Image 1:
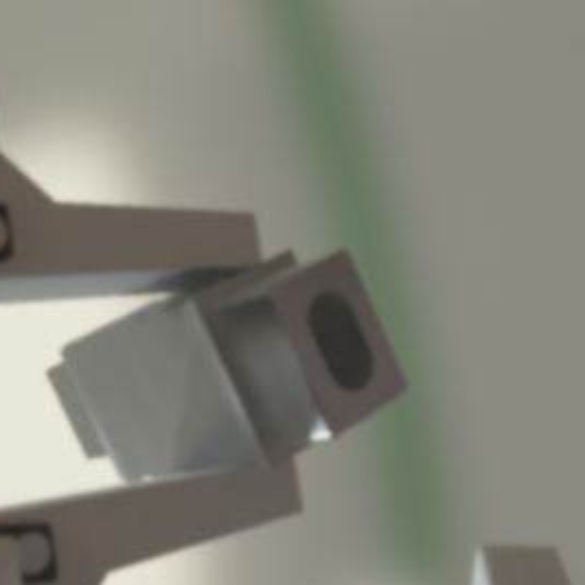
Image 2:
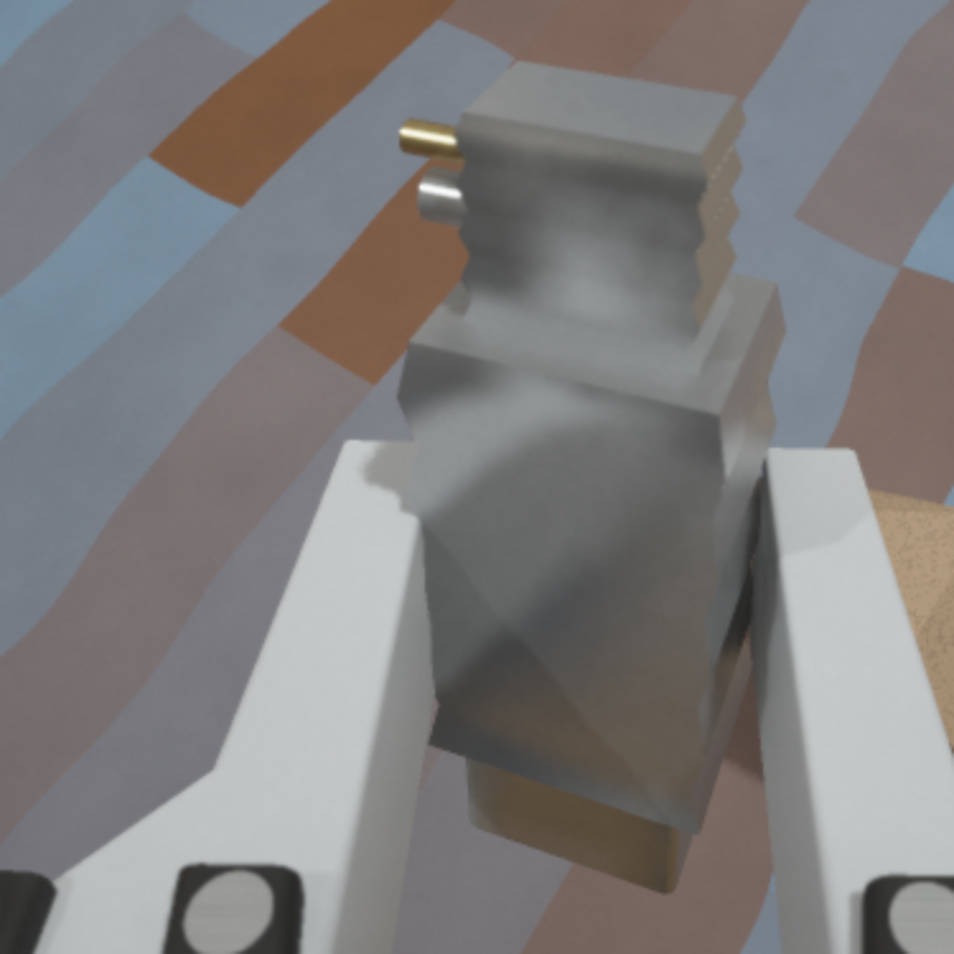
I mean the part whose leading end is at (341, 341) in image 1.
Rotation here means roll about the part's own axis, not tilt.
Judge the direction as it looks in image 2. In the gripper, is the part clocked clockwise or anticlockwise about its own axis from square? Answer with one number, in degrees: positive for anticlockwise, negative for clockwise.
-19

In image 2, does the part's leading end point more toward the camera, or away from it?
Away
